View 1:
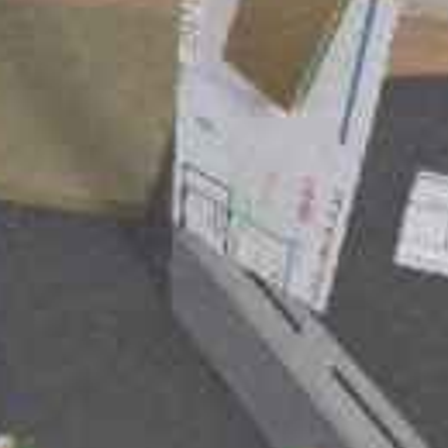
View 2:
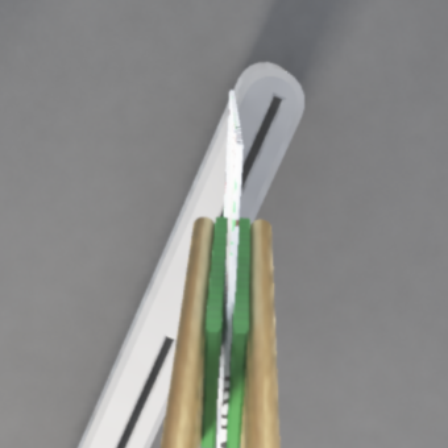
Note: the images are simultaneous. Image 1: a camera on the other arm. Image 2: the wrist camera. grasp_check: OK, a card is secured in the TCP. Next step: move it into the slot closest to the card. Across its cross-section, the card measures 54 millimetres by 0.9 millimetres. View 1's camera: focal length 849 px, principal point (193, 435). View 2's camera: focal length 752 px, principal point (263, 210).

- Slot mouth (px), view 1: (248, 267)
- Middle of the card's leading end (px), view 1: (245, 266)
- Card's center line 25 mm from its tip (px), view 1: (254, 195)
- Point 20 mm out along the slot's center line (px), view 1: (255, 212)
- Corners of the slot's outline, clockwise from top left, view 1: (197, 212), (203, 210), (304, 329), (298, 331)
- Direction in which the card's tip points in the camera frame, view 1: [-0.05, 0.58, 0.81]
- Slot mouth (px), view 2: (232, 199)
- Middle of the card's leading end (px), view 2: (226, 199)
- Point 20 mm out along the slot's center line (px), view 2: (232, 218)
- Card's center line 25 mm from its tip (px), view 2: (227, 225)
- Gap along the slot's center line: 2 mm
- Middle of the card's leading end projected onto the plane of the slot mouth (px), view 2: (226, 198)
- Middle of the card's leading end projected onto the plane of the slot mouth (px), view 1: (244, 270)
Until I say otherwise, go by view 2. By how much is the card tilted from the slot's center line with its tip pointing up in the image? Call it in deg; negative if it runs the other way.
0
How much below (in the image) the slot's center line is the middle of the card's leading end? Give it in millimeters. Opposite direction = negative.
0
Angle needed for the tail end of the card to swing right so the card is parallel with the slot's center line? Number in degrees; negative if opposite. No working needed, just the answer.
-1
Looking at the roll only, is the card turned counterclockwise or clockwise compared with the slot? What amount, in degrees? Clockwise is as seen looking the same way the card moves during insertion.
Counterclockwise, 21°
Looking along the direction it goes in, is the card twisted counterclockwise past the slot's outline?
Yes.
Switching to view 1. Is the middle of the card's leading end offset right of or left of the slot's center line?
Left
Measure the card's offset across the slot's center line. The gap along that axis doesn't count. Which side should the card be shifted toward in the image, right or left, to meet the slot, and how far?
Right, 1 mm
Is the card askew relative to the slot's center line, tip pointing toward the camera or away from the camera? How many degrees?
Toward, 1°
